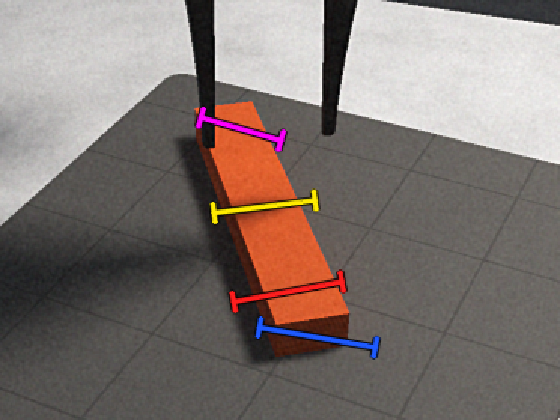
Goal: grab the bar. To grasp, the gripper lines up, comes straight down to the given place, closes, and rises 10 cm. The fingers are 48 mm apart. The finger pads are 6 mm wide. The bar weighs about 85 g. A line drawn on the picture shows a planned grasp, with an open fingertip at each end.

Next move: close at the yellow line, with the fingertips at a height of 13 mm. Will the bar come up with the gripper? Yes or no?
Yes
